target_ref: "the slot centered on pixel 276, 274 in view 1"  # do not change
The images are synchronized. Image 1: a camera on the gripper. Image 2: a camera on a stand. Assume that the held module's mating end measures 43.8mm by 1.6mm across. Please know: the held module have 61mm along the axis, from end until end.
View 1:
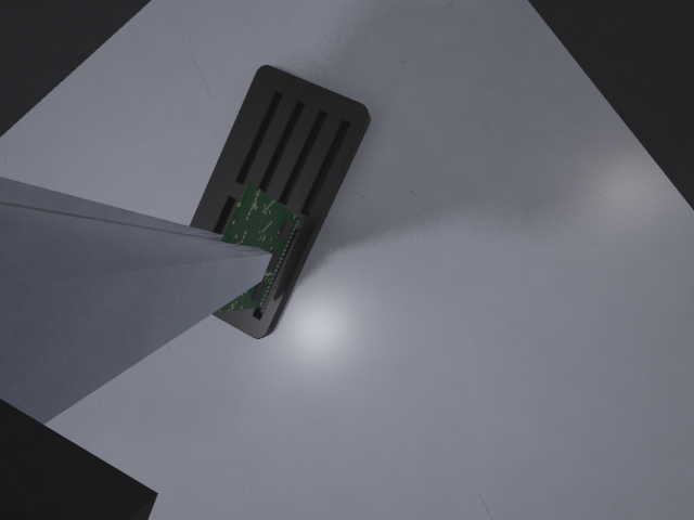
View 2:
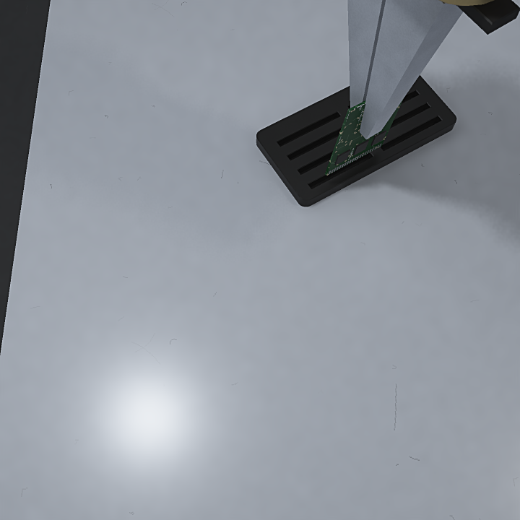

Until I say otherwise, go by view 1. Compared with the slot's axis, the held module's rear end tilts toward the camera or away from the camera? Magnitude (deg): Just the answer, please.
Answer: 4° toward
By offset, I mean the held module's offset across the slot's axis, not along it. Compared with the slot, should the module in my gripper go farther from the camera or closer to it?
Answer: It should go farther from the camera.
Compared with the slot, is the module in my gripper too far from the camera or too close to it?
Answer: It's too close to the camera.
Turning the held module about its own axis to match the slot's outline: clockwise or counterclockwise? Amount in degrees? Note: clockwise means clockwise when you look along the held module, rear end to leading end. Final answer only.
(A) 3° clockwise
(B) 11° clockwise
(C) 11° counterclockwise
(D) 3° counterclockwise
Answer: A
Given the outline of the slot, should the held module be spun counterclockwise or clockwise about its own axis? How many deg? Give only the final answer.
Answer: 3° clockwise
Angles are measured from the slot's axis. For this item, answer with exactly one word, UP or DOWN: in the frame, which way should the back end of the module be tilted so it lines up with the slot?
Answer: DOWN
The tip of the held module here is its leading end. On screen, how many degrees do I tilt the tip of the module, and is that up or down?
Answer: 4°, up
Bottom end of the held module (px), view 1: (279, 262)
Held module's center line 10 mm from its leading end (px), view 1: (272, 260)
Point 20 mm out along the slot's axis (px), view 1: (258, 275)
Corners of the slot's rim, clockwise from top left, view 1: (293, 227), (300, 231), (259, 319), (252, 315)
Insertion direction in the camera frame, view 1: [0.20, 0.00, 0.98]
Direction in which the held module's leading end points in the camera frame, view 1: [0.14, 0.08, 0.99]
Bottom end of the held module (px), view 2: (353, 159)
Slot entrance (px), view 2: (341, 169)
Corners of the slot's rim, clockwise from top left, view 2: (308, 183), (369, 151), (373, 156), (311, 188)
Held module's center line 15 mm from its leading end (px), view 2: (359, 145)
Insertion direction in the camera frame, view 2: [-0.02, 0.42, 0.91]
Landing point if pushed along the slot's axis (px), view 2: (351, 166)
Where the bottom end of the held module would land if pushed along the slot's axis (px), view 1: (285, 262)
